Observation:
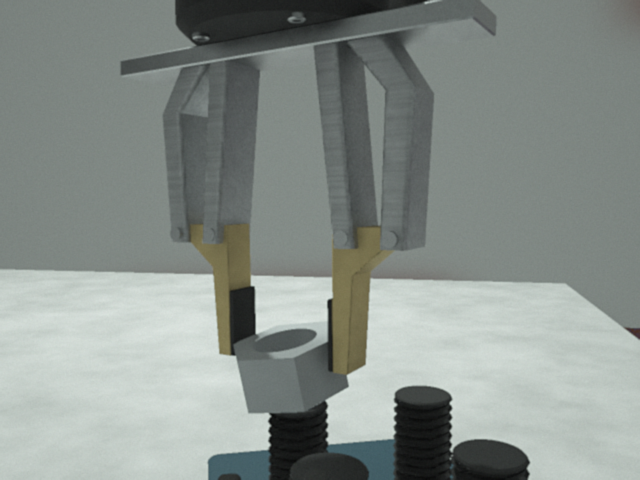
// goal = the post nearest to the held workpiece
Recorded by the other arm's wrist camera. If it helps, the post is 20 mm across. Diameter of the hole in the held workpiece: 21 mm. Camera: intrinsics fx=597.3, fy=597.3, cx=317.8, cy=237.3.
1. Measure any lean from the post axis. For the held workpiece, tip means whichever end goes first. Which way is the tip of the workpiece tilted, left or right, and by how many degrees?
Right, 11 degrees
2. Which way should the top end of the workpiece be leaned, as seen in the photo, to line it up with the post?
Right
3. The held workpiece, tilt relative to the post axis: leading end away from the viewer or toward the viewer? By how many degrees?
4° away
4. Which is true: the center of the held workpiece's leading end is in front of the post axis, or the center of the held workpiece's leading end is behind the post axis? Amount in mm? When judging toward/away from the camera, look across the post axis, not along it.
1.4 mm in front
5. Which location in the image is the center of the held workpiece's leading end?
(294, 389)
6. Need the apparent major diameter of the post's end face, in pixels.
56
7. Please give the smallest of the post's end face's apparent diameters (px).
19
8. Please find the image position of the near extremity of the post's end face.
(298, 412)
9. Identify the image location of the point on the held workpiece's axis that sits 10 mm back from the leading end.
(288, 360)
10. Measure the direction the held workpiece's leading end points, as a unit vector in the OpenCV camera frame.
[0.19, 0.97, 0.15]
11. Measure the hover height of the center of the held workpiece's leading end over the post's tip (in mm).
4.8
